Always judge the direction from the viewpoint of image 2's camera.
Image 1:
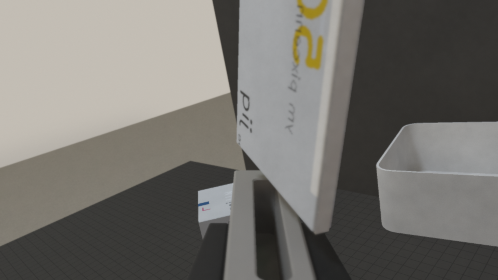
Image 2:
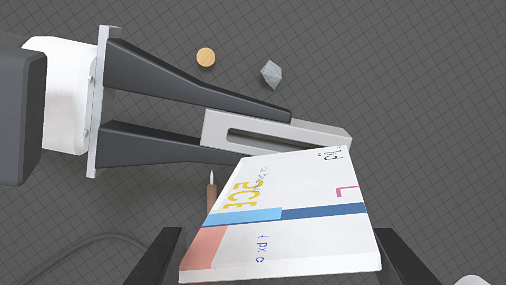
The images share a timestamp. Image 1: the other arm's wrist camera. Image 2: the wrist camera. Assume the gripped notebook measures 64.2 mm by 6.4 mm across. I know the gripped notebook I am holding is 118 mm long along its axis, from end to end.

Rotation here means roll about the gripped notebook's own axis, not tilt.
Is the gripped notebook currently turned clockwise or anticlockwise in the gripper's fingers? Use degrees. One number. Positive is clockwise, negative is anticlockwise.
-10
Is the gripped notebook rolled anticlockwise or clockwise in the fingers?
anticlockwise
